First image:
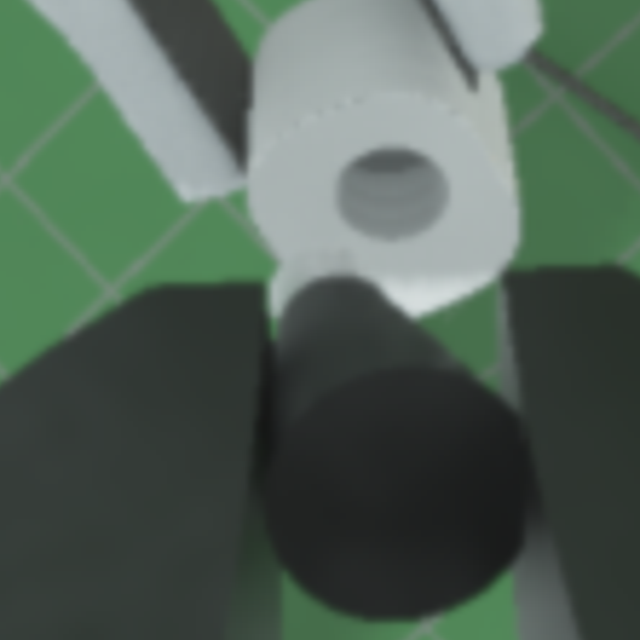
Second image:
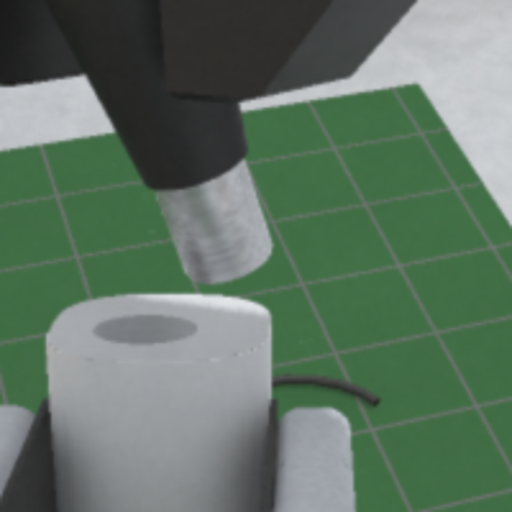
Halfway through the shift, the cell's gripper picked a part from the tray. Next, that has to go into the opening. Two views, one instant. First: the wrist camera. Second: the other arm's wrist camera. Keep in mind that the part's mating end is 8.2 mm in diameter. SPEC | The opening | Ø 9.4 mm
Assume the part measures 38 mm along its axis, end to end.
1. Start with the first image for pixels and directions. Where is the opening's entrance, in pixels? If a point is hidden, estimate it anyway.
[391, 194]
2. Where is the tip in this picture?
[321, 292]
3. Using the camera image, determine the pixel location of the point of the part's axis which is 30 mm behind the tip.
[383, 445]
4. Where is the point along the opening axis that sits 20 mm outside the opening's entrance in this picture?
[401, 359]
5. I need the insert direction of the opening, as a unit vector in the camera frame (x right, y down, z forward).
[0.00, -0.61, 0.80]
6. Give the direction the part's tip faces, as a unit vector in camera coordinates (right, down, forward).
[-0.13, -0.29, 0.95]
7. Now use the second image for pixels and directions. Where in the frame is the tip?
[229, 260]
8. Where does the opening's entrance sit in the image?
[145, 329]
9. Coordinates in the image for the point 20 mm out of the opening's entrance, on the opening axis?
[136, 100]
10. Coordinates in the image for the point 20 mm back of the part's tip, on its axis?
[154, 48]
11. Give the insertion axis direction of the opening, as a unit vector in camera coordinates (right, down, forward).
[-0.01, 0.93, 0.37]
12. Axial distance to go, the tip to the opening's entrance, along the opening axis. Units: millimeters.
5.9 mm
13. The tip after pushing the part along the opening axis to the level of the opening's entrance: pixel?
[230, 323]
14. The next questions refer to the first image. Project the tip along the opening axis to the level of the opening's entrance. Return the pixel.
[321, 247]
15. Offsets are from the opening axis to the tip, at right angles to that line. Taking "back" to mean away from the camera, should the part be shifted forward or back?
forward
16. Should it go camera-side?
Yes.
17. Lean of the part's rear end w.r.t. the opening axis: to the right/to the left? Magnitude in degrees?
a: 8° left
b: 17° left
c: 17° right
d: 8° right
d
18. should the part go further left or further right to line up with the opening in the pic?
further right
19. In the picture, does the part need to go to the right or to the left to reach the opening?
It needs to go to the right.
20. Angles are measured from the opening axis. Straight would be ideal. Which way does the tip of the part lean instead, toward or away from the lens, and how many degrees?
Away from the lens, 20°
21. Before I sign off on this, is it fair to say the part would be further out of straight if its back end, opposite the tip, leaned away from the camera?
No
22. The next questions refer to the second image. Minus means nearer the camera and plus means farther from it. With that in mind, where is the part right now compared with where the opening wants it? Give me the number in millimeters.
+1.2 mm
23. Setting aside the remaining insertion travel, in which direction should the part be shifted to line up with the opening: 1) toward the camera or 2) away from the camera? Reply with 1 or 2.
1
